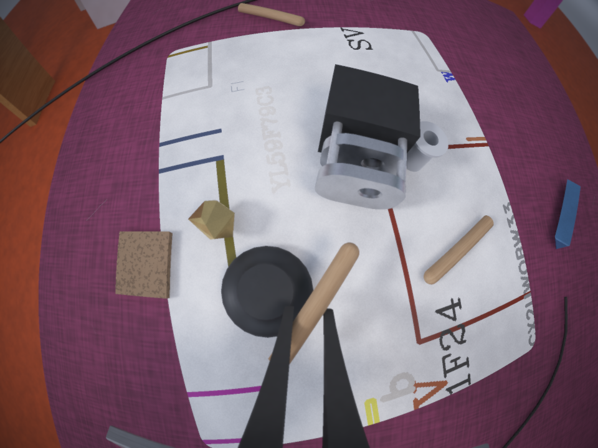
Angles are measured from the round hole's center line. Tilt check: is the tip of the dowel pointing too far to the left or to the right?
right
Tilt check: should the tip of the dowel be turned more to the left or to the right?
left
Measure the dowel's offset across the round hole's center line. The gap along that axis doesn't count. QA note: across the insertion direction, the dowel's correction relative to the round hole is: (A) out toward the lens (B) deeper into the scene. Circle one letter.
B
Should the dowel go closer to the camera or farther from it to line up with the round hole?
Farther
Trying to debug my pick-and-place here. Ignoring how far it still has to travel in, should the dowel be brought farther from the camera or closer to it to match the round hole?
Farther
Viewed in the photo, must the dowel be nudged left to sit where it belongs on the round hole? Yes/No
No
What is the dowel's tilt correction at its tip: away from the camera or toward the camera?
The tip needs 5° toward the camera.
